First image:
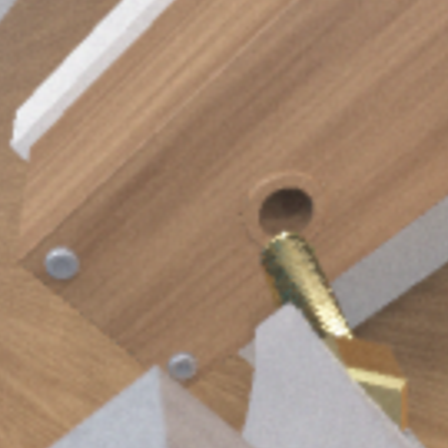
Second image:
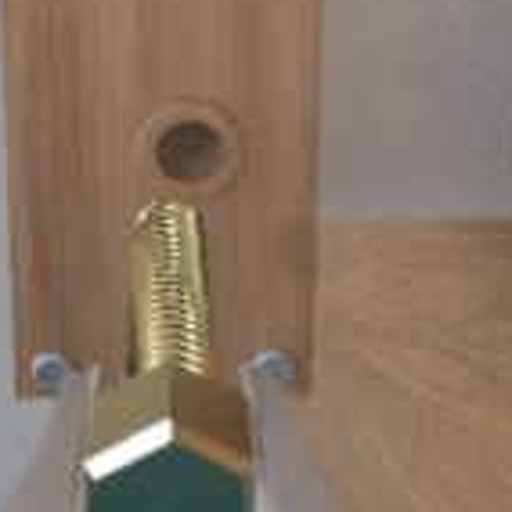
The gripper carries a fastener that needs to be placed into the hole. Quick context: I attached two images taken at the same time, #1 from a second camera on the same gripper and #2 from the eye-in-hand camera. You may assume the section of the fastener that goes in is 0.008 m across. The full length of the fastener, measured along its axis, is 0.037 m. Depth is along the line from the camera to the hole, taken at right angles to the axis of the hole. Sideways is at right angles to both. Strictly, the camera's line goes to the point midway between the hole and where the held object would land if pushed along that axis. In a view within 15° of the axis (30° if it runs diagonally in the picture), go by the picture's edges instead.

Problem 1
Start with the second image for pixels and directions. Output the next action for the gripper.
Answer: Move the fastener 3 mm right and 2 mm closer to the camera. Then push it straight in.
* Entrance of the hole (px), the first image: (286, 213)
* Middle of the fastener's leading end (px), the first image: (286, 255)
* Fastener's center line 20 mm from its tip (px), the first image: (317, 333)
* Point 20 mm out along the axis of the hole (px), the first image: (314, 277)
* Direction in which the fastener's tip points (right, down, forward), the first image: [-0.03, -0.63, 0.78]
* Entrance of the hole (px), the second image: (189, 152)
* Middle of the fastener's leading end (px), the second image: (170, 227)
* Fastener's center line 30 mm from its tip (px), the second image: (170, 435)
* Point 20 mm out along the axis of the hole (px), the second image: (194, 239)
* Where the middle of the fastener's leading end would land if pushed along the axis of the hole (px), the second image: (170, 165)
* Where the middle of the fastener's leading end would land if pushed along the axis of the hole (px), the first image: (267, 210)
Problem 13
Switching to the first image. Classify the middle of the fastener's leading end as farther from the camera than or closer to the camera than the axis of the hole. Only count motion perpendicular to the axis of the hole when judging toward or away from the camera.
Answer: Closer
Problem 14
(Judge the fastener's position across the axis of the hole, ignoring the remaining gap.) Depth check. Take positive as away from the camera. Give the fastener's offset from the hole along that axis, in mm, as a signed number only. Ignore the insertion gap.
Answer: -2
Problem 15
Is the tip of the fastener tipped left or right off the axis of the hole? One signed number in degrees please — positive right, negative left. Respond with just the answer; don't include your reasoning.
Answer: 0
